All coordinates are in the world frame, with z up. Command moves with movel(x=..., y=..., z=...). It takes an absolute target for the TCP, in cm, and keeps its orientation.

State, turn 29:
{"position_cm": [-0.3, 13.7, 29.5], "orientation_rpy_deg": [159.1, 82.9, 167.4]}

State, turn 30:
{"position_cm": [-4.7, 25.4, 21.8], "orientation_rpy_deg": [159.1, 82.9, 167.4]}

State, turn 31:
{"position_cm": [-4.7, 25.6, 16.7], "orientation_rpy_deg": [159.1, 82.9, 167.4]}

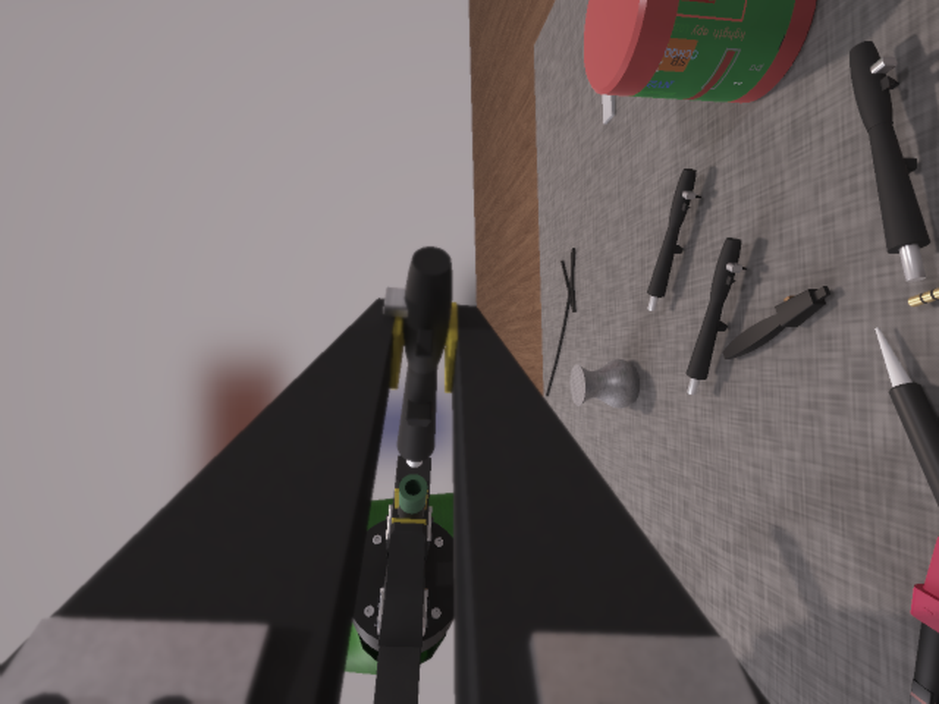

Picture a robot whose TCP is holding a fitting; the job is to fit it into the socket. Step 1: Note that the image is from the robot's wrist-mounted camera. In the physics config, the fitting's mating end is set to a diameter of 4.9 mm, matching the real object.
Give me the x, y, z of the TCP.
[-4.7, 25.6, 16.7]
